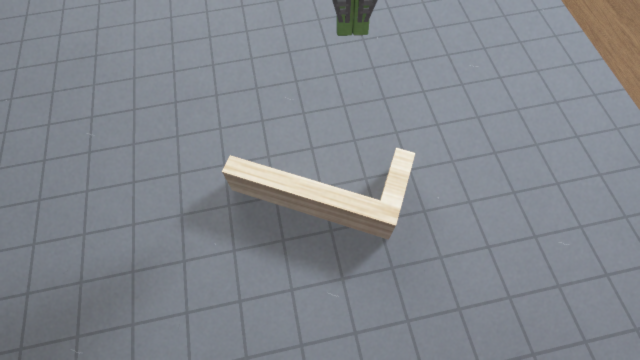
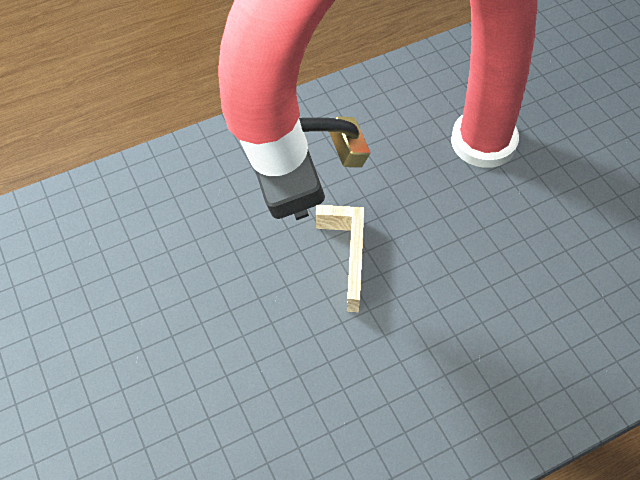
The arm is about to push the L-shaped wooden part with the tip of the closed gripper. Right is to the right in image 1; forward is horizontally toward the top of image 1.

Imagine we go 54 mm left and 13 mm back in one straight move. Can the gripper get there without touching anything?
Yes.
